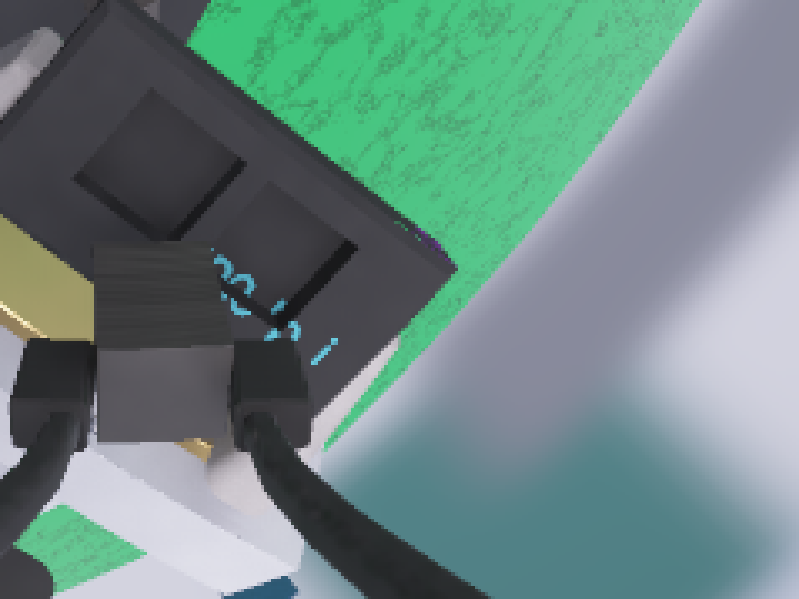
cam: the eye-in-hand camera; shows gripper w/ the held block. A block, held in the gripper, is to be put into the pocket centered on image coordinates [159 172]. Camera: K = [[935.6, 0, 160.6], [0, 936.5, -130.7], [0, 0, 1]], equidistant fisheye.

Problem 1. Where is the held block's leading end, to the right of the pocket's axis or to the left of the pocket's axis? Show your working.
Leading end at (149, 287), pocket at (159, 172)
Gap along the axis ≈ 19.3 mm
Pushed straight in, it lands at (151, 241)
Its miss has a component of 7.6 px to the left
Scale that way ≈ 5.74 px/mm
Offset = 7.6 / 5.74 = 1.3 mm
Answer: left
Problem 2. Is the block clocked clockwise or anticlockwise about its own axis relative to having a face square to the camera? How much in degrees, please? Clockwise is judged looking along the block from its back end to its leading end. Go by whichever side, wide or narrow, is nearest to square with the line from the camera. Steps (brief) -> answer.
Across its leading end, its midline runs from (92, 288) to (206, 285)
Square to the camera, that would run from (93, 293) to (205, 280)
So it's rolled about 7° clockwise
Answer: clockwise, 7°
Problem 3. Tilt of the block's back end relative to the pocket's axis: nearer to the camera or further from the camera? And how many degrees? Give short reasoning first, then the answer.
Leading end at (149, 287)
20 mm back along its center line: (160, 368)
If it were straight, that would be at (148, 347)
The difference has a component of 21.4 px further from the camera
At about 6.03 px/mm, that's 21.4 / 6.03 = 3.5 mm
Its back end leans asin(3.5 / 20) = 10° that way, so its leading end points nearer to the camera
Answer: further, 10°
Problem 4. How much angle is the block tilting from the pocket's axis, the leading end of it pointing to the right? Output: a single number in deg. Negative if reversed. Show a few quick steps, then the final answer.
Leading end at (149, 287)
20 mm back along its center line: (160, 368)
If it were straight, that would be at (148, 347)
The difference has a component of 12.5 px to the right
At about 7.28 px/mm, that's 12.5 / 7.28 = 1.7 mm
Its back end leans asin(1.7 / 20) = 5° that way, so its leading end points to the left
Answer: -5
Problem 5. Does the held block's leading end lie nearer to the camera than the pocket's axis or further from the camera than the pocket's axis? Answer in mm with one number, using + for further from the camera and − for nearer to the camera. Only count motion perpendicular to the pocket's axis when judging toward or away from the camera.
13.1
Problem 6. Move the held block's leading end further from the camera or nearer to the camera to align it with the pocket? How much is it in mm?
nearer, 13.1 mm
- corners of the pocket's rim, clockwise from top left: (151, 87), (248, 163), (168, 252), (71, 179)
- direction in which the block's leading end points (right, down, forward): [-0.08, -0.18, 0.98]
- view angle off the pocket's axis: 19°
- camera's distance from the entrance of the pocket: 16.4 cm
